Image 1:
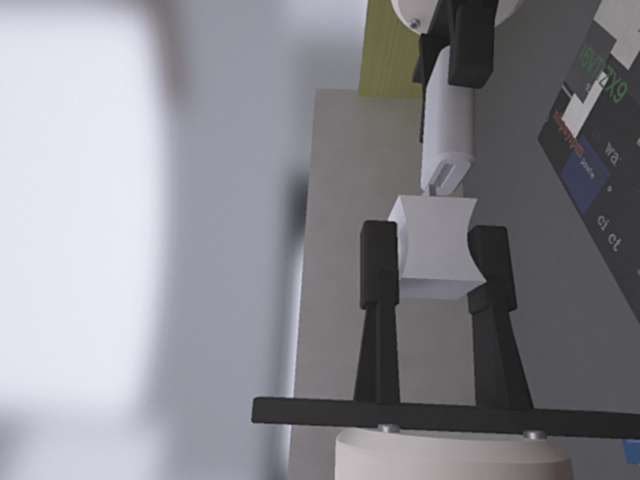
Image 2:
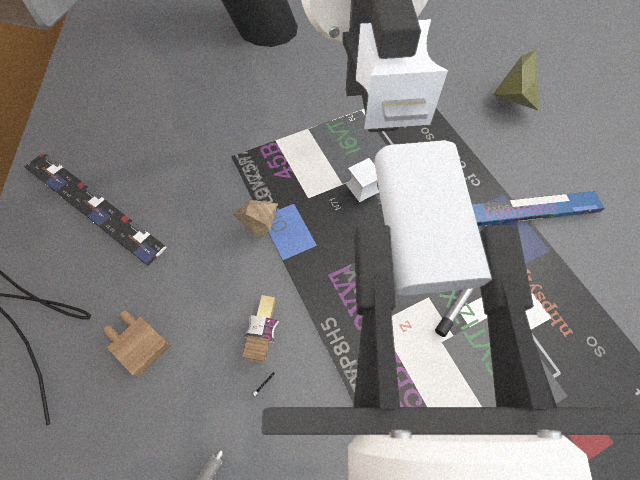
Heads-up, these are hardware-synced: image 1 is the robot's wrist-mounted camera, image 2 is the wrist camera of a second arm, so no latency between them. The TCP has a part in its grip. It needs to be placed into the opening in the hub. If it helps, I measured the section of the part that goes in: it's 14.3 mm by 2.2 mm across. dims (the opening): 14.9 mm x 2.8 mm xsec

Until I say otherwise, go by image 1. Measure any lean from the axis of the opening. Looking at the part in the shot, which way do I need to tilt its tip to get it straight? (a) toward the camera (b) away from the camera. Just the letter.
b
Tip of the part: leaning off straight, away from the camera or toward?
Toward
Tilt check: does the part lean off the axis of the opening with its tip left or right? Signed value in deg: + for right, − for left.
-6
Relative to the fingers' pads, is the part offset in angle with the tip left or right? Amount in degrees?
0°
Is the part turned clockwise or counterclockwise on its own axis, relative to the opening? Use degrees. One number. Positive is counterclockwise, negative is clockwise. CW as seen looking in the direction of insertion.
0
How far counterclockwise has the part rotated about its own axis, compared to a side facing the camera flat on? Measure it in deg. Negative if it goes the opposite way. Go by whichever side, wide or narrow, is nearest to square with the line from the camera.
-17
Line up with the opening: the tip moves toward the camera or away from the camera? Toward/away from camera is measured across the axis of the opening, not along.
away
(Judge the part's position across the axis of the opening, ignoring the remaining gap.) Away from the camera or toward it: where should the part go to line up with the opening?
Away from it
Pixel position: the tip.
(426, 193)
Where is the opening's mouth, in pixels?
(443, 176)
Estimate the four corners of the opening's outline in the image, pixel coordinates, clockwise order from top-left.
(446, 164), (454, 165), (440, 187), (432, 186)
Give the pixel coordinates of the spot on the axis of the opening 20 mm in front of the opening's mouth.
(441, 229)
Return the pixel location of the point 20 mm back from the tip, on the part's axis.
(429, 250)
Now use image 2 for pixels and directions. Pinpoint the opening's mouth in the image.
(411, 149)
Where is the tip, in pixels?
(406, 117)
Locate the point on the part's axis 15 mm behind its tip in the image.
(399, 85)
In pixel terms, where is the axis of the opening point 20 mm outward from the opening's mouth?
(401, 102)
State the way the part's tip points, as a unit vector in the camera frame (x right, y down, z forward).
[0.08, 0.88, -0.46]
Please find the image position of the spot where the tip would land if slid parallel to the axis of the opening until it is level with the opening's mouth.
(411, 139)
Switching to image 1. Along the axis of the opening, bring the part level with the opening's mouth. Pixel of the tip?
(427, 172)
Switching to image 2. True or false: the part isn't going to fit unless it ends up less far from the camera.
False
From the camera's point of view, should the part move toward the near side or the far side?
Toward the far side.
